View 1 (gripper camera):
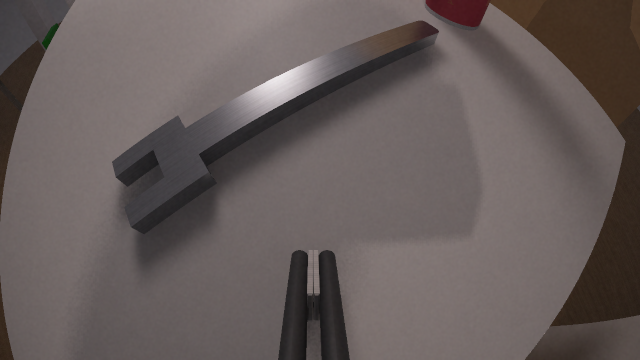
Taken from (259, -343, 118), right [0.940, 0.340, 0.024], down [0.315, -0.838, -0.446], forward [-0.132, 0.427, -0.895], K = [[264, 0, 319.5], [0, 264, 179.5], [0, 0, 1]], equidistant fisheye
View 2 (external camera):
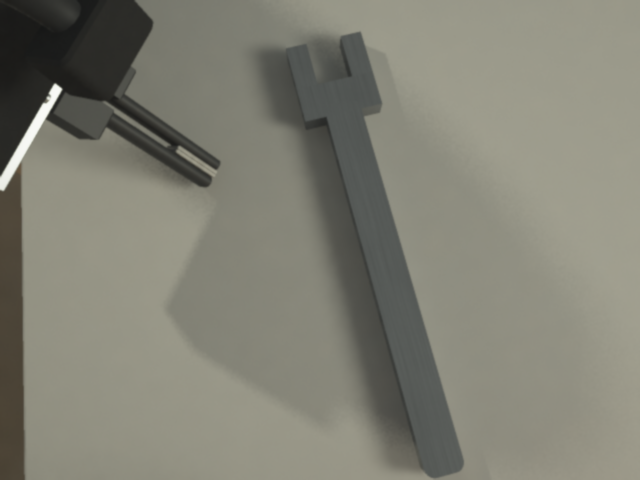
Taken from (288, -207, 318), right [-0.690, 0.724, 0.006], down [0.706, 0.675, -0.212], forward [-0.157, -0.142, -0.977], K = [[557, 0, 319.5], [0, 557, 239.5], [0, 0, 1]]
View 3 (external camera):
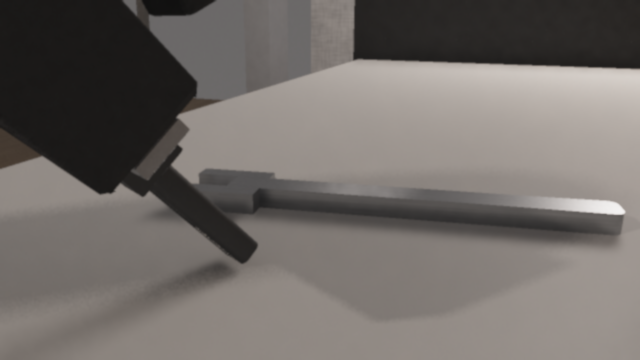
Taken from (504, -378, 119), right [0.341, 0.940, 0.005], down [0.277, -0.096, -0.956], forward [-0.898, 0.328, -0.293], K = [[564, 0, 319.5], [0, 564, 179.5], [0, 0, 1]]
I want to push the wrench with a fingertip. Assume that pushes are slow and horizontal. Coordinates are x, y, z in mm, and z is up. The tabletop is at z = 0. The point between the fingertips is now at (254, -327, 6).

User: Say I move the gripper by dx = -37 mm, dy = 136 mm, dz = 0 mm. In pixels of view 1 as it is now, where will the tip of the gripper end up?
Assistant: (332, 51)

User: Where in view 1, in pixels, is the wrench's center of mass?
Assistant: (295, 89)

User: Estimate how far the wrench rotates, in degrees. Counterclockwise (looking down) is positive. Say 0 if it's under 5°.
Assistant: 14

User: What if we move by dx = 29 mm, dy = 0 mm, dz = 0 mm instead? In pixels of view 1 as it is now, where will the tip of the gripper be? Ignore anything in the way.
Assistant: (378, 284)

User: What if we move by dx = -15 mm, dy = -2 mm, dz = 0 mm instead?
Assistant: (278, 253)

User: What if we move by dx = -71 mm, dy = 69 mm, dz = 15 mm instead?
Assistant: (236, 85)
